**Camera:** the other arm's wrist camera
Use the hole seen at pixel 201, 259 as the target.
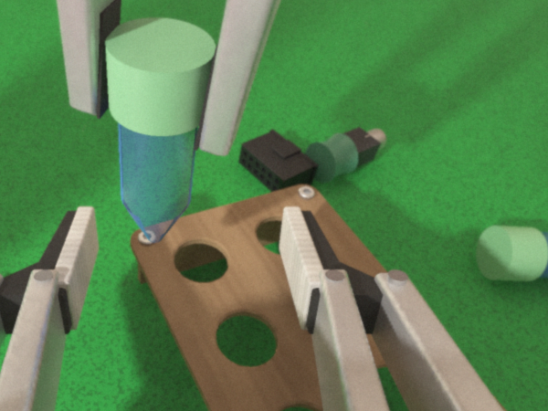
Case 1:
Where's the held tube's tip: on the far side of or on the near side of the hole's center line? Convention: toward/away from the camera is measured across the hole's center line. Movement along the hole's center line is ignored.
Near side

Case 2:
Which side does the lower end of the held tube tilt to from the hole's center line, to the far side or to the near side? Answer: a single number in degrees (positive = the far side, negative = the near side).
0

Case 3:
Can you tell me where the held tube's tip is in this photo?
(154, 236)

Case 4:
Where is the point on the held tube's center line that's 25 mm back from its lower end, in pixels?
(157, 166)

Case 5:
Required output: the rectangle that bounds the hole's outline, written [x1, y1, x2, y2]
[173, 238, 229, 281]

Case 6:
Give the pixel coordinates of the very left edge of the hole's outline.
(173, 256)

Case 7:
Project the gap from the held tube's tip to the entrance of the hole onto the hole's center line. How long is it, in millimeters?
21.9 mm

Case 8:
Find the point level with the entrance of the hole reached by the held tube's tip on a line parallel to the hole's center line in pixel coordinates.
(153, 284)

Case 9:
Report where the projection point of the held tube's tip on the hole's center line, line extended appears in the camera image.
(208, 211)

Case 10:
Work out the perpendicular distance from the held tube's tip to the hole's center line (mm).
18.4 mm

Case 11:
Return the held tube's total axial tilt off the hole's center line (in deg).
0°
